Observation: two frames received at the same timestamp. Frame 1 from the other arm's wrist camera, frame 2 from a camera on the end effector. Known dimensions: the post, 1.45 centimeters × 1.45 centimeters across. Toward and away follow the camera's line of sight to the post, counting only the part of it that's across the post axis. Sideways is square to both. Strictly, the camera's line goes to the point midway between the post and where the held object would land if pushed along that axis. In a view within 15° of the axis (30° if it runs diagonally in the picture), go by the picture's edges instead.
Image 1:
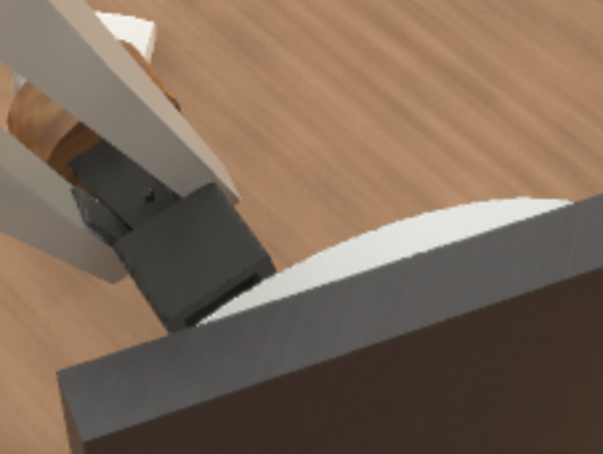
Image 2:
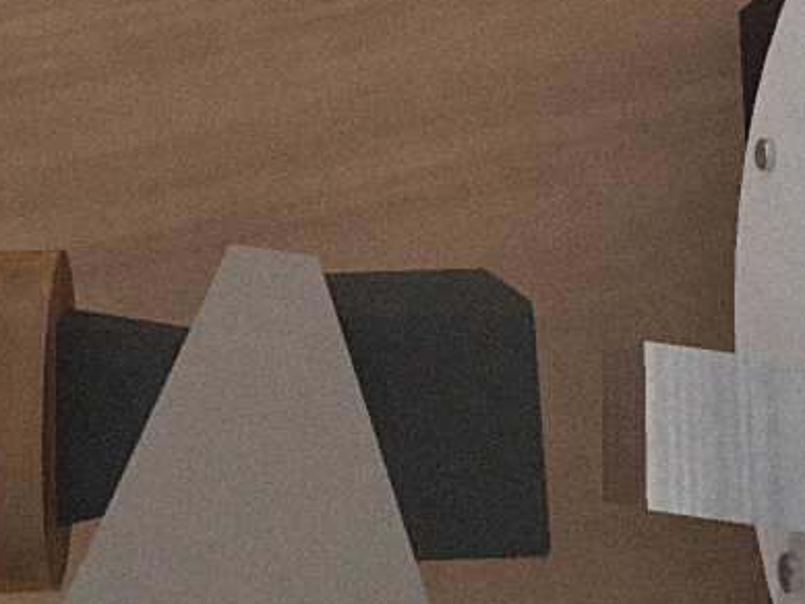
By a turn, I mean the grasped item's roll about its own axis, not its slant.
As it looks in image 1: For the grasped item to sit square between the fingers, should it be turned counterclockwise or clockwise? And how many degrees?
counterclockwise, 14.1 deg
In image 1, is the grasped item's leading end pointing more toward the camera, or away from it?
toward
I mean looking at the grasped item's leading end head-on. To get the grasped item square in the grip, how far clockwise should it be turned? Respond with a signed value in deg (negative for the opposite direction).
-14.1
